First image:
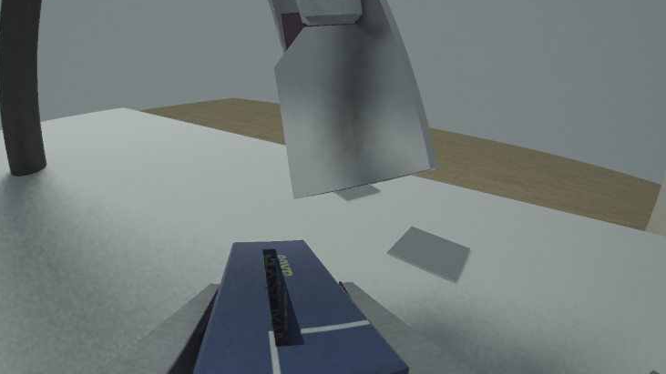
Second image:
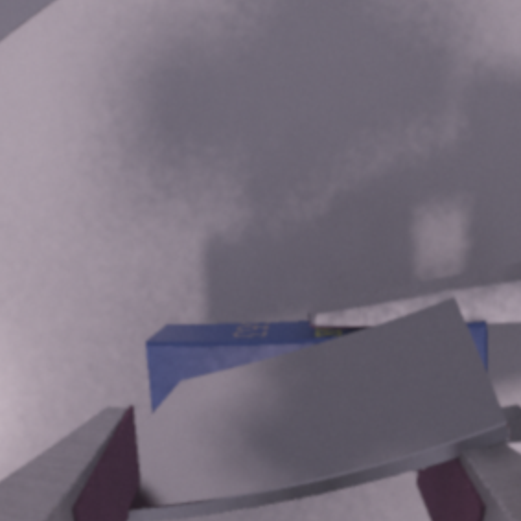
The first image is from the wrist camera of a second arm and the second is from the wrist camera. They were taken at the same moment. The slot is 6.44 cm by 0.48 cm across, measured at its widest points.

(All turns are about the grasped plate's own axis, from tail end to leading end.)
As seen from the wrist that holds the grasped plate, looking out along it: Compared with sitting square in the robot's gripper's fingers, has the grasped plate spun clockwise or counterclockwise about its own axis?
Counterclockwise

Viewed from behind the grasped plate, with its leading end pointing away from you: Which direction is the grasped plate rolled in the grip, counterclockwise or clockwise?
Counterclockwise

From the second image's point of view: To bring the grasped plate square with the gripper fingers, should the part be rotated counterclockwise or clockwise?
Clockwise

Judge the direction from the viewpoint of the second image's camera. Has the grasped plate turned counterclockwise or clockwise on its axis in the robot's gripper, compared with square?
Counterclockwise

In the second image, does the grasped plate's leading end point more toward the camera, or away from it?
Away
